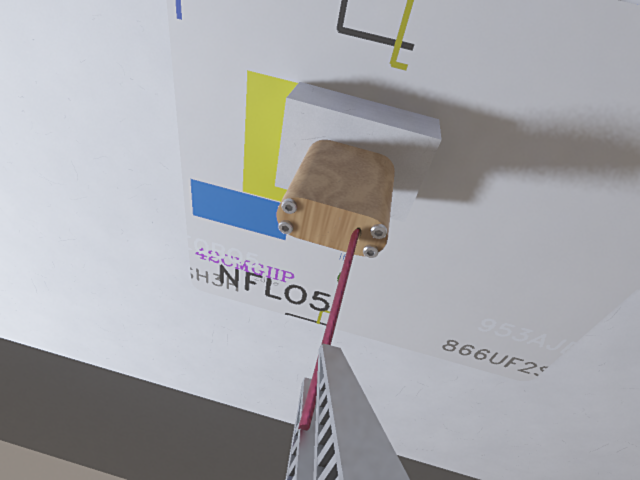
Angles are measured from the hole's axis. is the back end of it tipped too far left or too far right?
left

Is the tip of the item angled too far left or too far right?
Too far right

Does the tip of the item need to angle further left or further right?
Further left

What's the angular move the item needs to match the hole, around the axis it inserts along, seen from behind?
7.2 degrees counterclockwise

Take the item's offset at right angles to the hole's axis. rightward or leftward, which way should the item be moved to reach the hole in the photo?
rightward

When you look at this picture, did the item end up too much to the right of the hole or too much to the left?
left

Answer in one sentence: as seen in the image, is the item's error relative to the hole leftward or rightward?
Its error is leftward.

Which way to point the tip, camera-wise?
Away from the camera.

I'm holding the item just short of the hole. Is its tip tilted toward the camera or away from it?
Toward the camera.

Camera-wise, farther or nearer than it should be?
Nearer

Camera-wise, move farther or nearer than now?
Farther

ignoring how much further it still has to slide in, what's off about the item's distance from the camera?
it's too close
